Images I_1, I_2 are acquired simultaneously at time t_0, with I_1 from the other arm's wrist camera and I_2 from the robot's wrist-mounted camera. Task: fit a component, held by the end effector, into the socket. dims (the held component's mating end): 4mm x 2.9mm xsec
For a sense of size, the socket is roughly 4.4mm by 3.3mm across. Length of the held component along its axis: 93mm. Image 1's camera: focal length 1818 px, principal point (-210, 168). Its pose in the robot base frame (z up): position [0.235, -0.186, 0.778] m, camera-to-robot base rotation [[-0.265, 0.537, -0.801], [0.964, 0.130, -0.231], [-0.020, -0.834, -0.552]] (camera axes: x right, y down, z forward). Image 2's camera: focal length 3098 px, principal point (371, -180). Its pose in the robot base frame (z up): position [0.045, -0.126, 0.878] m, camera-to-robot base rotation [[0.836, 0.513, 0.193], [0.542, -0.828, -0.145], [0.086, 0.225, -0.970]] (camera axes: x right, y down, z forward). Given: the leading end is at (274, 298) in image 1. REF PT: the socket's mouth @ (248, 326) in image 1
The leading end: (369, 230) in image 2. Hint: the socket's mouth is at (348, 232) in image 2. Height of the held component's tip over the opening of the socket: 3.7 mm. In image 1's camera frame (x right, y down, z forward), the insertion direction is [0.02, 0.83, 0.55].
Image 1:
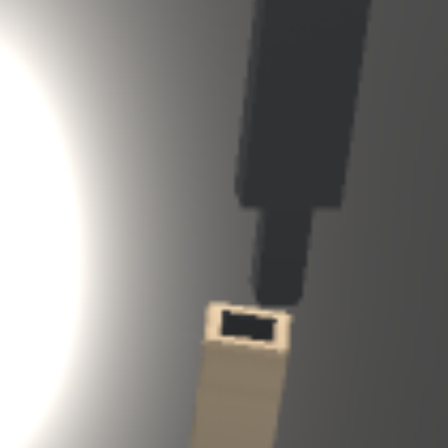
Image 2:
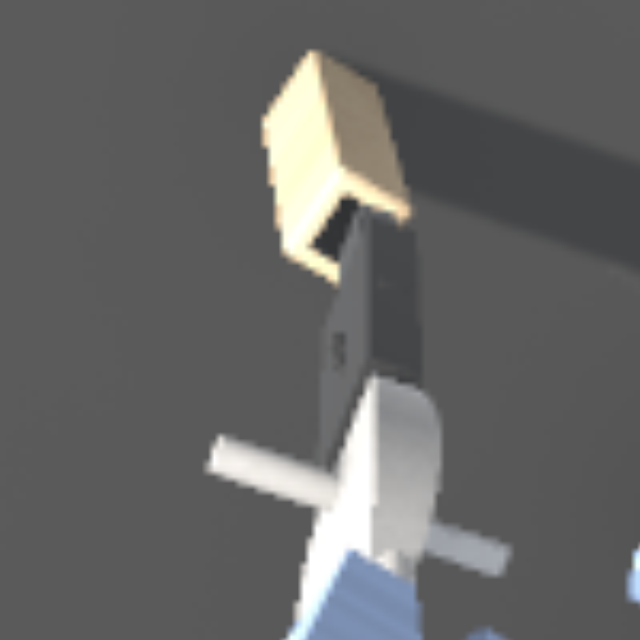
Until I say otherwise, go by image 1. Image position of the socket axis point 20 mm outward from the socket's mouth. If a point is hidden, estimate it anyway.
(276, 138)

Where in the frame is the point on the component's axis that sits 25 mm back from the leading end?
(307, 39)

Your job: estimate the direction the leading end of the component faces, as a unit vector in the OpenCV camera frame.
[0.02, 0.88, 0.47]

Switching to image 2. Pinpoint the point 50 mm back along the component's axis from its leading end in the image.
(369, 542)

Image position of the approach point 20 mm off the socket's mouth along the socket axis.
(372, 344)

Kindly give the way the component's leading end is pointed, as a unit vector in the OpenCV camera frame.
[0.00, -0.20, 0.98]

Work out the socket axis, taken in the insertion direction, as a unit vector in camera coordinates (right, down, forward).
[-0.09, -0.23, 0.97]

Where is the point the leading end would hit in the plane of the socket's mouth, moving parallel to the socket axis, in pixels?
(365, 212)

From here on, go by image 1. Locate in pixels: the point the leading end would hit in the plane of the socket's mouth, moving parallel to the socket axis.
(269, 331)

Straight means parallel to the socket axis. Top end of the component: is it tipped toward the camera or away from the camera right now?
away

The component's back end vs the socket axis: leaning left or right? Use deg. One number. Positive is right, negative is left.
-1

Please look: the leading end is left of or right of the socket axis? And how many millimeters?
Right, 1.9 mm

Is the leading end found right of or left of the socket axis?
Right

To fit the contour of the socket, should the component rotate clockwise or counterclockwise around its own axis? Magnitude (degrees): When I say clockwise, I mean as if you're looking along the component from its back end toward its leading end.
Clockwise, 13°

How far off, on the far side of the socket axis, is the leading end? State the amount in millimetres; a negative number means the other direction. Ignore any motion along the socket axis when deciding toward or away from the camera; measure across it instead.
-0.2

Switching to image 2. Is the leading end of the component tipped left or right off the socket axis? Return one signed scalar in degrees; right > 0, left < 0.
4

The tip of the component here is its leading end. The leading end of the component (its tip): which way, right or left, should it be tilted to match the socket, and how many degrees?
Left, 4°
